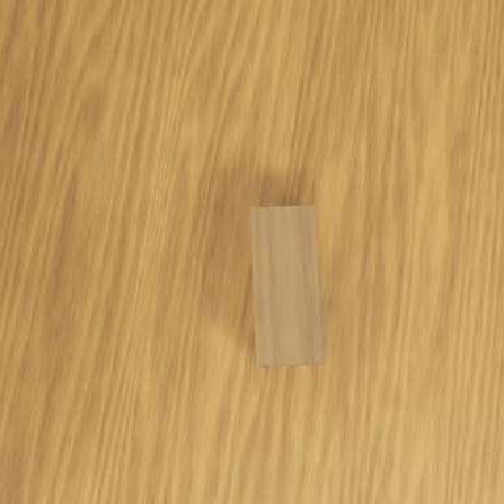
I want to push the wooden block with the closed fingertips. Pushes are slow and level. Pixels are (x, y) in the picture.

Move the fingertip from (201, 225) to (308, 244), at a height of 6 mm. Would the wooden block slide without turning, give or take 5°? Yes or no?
No
